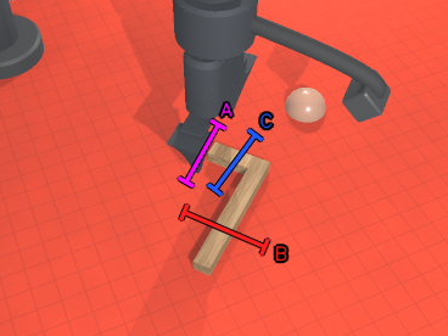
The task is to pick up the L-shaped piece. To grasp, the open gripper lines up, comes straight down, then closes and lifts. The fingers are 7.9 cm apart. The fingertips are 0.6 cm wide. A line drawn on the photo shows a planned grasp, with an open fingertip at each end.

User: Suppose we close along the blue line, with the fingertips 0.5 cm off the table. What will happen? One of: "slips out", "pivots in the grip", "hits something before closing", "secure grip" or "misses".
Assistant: secure grip
